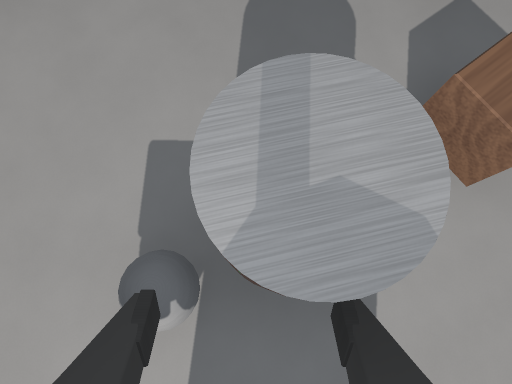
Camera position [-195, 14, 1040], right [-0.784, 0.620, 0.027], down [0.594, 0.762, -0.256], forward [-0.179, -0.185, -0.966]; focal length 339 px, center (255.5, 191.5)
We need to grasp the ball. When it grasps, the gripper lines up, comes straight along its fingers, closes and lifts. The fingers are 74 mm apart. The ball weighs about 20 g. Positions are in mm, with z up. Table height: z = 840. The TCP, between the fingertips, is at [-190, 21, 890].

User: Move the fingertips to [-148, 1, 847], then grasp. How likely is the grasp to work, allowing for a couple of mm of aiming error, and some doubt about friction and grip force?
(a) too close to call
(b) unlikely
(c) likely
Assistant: a
